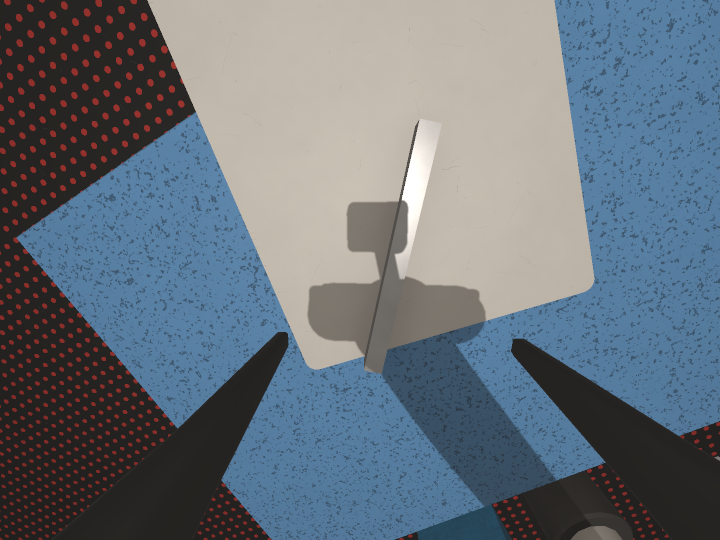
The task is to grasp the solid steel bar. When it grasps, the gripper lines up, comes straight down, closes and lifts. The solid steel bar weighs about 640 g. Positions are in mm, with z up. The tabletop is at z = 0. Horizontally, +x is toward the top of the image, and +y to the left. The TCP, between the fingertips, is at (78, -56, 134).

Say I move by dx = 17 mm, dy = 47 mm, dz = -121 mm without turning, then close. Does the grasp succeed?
No.

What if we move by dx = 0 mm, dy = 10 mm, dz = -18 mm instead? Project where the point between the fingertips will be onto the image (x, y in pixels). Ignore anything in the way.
(377, 325)

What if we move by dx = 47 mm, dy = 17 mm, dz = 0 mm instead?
(362, 243)
